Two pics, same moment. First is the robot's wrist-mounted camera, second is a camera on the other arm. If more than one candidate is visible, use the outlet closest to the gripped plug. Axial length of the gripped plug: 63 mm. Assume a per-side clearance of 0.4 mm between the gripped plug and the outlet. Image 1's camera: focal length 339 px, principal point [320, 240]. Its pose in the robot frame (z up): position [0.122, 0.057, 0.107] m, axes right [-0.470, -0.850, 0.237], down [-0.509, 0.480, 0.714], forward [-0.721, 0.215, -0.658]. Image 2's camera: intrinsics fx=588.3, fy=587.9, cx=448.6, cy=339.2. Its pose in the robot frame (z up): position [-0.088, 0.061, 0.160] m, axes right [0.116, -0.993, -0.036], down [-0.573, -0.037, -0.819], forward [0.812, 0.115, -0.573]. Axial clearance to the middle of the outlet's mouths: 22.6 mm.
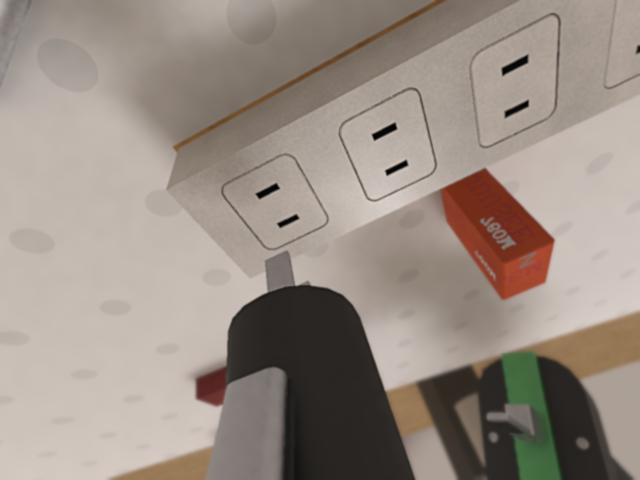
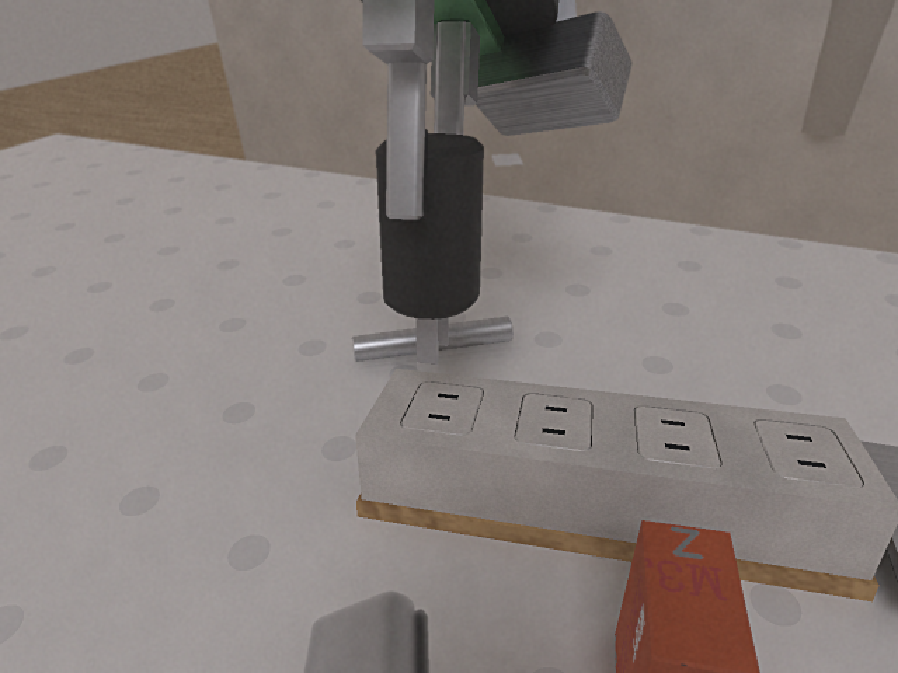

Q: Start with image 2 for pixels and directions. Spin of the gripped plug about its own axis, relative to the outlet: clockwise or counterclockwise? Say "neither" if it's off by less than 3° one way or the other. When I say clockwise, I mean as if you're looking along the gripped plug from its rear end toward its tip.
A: neither

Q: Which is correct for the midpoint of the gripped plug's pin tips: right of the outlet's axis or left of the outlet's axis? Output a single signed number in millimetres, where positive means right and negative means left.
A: -3.2

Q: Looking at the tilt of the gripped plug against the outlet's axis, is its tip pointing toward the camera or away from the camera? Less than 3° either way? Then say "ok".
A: ok

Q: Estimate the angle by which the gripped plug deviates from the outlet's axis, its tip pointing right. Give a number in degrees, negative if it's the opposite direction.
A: 0

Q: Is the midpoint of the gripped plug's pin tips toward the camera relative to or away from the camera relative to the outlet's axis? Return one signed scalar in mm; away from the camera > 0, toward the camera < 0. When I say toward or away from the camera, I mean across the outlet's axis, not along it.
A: -4.2
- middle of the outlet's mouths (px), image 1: [278, 206]
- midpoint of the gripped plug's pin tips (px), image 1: [288, 271]
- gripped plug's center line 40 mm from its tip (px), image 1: [314, 432]
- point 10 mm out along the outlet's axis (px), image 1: [281, 226]
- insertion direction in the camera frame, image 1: [-0.18, -0.63, 0.75]
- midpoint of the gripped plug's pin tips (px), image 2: [433, 353]
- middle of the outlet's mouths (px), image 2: [443, 406]
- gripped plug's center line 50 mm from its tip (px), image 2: [431, 191]
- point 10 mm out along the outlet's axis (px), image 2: [443, 380]
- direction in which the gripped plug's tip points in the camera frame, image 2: [0.00, 0.89, 0.45]
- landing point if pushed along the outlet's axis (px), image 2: [434, 413]
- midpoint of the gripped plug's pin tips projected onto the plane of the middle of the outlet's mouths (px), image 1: [280, 220]
